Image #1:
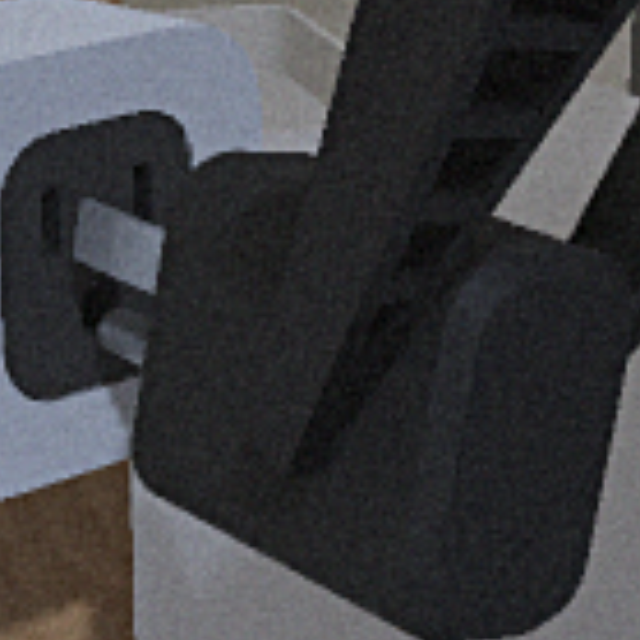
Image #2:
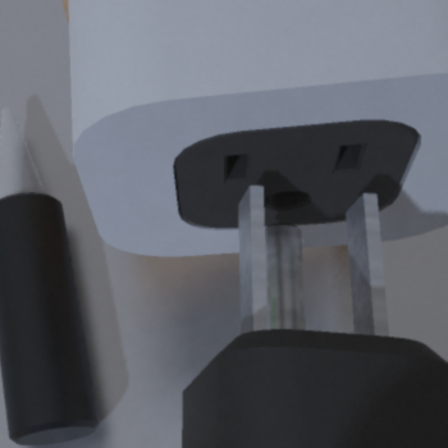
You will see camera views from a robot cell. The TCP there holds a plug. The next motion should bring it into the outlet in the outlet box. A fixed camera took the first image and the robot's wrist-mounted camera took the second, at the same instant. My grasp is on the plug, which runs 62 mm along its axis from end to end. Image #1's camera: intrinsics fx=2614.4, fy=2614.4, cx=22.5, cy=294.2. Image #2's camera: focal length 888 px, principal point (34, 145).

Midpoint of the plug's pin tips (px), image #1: (121, 274)
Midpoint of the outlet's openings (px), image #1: (100, 256)
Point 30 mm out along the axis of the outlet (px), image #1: (297, 320)
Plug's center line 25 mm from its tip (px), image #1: (268, 339)
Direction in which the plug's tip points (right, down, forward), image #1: [-0.55, -0.26, 0.79]
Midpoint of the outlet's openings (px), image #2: (289, 182)
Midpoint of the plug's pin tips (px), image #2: (293, 212)
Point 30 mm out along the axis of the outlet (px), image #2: (328, 438)
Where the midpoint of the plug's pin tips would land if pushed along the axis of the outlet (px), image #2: (289, 186)
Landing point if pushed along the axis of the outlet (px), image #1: (101, 267)
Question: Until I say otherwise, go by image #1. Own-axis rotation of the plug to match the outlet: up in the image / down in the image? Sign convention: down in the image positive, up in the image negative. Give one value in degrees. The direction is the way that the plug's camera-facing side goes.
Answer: 11
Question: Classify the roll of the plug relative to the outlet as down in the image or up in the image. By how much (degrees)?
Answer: 11° up
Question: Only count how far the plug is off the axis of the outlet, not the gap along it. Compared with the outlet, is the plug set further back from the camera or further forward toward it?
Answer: Further back
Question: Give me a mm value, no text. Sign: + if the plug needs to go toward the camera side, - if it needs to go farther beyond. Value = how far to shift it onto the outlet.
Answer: 0.7
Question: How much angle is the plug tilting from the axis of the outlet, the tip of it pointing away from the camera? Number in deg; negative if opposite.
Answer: 4
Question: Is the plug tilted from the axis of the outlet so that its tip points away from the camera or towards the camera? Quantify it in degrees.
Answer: 4° away
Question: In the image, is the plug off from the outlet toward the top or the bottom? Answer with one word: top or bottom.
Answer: bottom
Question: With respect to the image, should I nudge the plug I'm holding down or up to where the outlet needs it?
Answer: up
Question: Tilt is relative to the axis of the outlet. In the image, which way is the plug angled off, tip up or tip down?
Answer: Tip up
